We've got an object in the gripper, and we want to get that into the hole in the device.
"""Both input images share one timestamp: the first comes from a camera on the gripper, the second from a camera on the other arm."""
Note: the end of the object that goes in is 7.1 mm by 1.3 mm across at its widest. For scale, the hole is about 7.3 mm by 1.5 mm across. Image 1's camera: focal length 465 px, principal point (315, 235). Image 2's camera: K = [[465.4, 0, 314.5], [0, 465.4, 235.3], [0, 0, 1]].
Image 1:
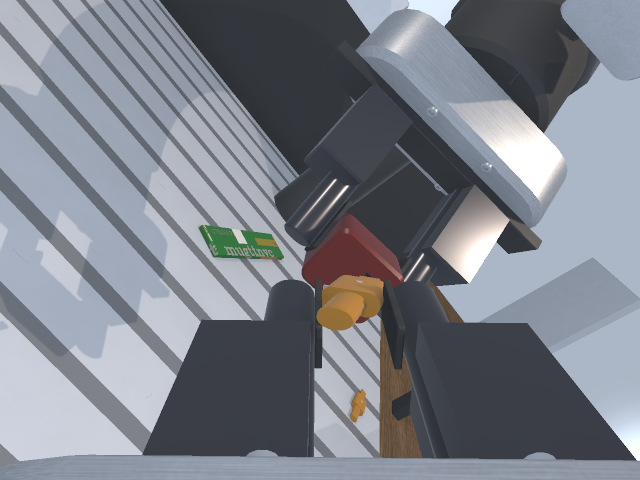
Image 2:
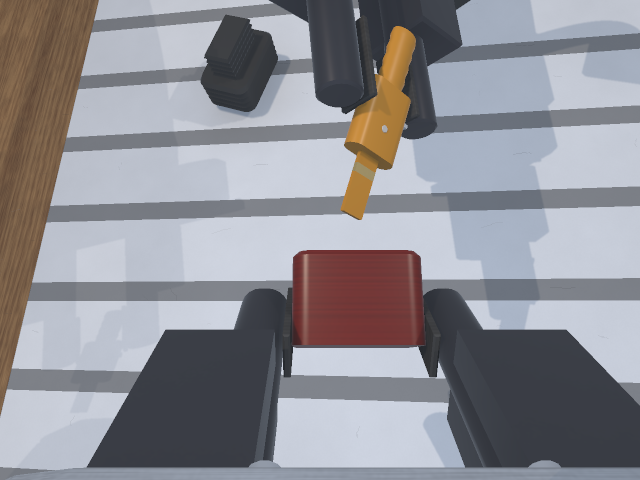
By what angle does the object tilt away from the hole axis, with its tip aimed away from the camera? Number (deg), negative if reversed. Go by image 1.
14
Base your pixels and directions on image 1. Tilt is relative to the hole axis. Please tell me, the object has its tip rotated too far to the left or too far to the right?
Too far to the right.
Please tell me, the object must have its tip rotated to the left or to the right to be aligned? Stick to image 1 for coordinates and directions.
To the left.
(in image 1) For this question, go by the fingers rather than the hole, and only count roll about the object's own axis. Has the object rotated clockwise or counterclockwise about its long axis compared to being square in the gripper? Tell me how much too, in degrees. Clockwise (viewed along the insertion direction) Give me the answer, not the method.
clockwise, 6°
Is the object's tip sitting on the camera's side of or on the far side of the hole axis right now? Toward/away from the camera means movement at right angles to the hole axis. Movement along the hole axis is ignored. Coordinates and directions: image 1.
camera's side
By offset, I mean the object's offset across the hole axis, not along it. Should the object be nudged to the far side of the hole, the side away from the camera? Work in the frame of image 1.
Yes
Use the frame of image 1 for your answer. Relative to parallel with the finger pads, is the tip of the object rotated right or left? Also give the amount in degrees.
right, 15°
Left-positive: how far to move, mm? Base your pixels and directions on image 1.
-0.9 mm
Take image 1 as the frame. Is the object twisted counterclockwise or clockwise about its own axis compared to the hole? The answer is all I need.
counterclockwise
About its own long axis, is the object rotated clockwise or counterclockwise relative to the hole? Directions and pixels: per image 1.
counterclockwise
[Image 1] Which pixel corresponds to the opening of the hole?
(372, 280)
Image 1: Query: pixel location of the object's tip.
(369, 278)
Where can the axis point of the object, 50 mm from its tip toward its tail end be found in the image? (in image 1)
(341, 310)
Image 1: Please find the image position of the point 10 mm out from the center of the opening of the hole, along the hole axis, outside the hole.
(373, 291)
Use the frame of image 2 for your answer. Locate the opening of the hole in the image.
(333, 256)
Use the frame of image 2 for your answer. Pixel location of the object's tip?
(351, 215)
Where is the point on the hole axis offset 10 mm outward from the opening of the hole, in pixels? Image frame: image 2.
(333, 221)
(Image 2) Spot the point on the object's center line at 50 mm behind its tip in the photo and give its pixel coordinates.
(397, 60)
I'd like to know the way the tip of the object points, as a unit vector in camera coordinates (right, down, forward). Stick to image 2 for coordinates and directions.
[-0.29, 0.93, -0.22]
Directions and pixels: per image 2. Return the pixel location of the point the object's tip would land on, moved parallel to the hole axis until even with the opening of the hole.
(351, 254)
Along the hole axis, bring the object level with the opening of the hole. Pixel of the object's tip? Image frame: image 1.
(368, 267)
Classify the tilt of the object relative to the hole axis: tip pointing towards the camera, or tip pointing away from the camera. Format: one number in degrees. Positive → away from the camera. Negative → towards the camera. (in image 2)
1
